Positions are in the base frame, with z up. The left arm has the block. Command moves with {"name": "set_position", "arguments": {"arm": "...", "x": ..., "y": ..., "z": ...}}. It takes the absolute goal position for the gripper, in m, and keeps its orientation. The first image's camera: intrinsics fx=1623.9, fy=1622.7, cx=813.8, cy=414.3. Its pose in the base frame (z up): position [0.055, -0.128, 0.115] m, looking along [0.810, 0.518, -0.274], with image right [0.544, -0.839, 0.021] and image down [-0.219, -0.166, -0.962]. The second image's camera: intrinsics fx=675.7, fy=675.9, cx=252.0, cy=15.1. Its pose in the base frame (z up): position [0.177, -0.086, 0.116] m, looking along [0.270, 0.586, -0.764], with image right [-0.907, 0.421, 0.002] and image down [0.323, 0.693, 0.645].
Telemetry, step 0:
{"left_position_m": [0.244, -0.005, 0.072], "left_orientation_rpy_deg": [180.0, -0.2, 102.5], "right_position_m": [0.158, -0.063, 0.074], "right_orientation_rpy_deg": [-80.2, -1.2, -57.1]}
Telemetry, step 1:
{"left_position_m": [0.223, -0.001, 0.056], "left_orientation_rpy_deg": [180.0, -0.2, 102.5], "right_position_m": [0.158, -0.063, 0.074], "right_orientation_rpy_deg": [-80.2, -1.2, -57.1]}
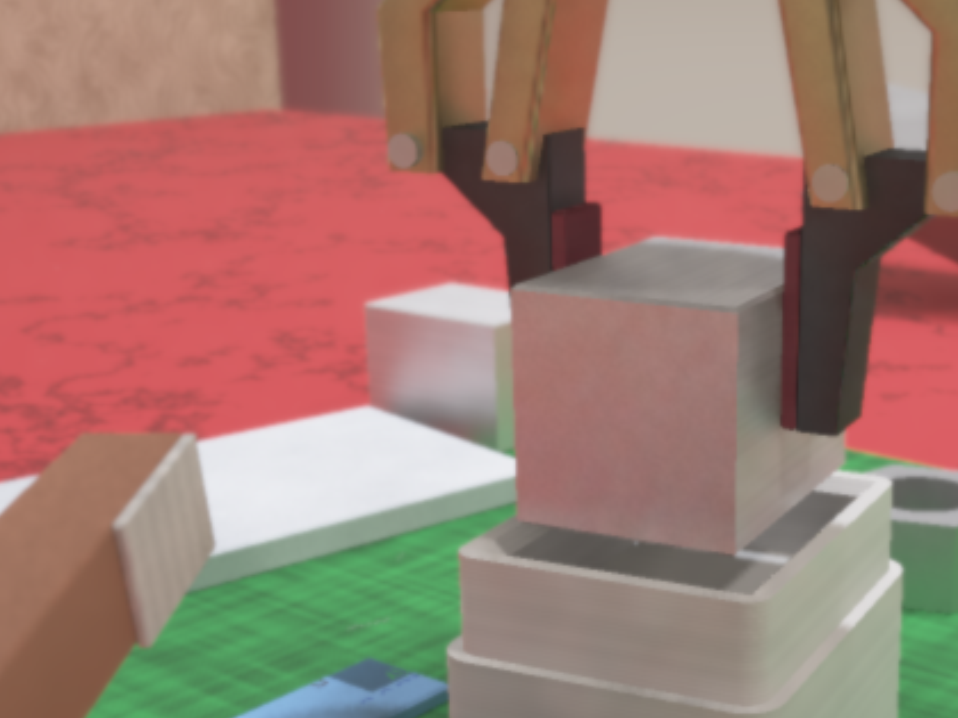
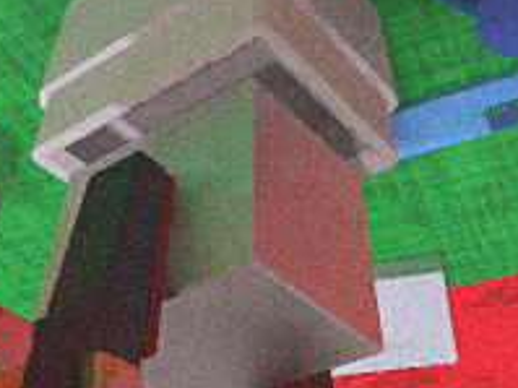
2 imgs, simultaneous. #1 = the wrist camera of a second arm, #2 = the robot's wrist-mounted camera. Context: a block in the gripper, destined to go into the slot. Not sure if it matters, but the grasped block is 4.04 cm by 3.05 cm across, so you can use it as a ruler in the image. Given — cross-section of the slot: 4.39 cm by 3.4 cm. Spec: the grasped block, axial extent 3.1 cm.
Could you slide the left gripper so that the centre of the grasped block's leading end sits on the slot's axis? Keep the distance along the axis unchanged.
{"name": "set_position", "arguments": {"arm": "left", "x": 0.223, "y": -0.001, "z": 0.056}}
